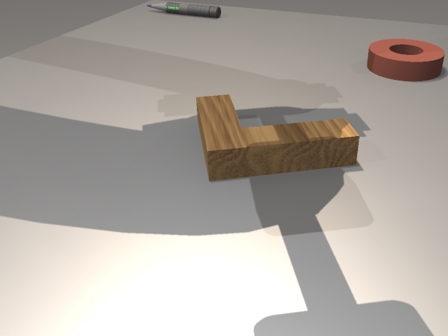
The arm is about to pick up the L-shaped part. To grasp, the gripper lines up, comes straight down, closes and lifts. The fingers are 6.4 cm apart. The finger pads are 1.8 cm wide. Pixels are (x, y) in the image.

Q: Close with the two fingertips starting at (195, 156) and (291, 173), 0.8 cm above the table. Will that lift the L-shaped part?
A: No.
